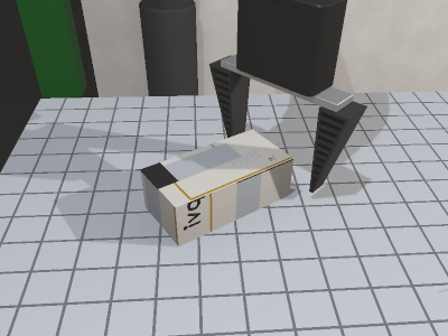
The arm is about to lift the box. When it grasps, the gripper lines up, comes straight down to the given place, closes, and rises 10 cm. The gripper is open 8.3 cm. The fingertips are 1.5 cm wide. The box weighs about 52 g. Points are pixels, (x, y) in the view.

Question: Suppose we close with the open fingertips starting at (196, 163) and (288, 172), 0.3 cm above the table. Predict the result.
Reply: It slips out as the fingers close.
